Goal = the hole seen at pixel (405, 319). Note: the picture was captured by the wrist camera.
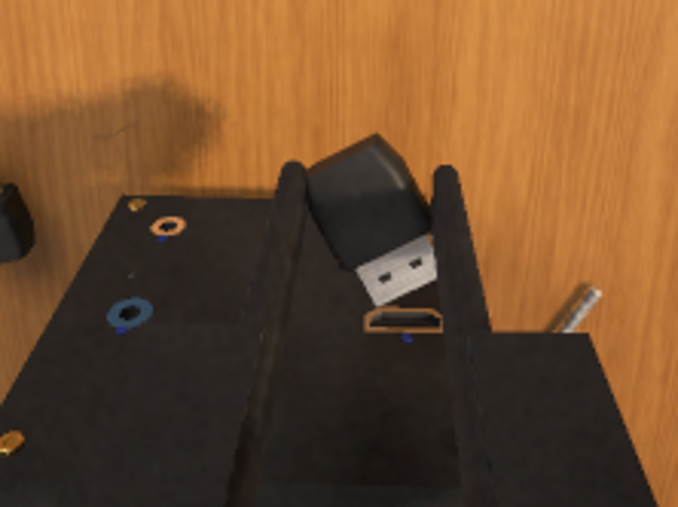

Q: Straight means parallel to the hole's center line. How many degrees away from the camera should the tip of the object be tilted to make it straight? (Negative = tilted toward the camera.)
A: 13°
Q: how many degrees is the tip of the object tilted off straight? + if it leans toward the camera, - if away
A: +13°
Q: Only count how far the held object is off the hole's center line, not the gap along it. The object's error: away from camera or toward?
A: Toward the camera.
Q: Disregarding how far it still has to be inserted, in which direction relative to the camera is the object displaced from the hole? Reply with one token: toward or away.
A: toward
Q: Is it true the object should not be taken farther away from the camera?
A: No
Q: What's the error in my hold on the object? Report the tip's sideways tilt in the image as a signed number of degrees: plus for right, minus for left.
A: 31°
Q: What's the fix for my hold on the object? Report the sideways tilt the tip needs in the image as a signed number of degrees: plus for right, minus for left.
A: -31°
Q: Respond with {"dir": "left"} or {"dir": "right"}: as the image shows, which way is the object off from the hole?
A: {"dir": "right"}
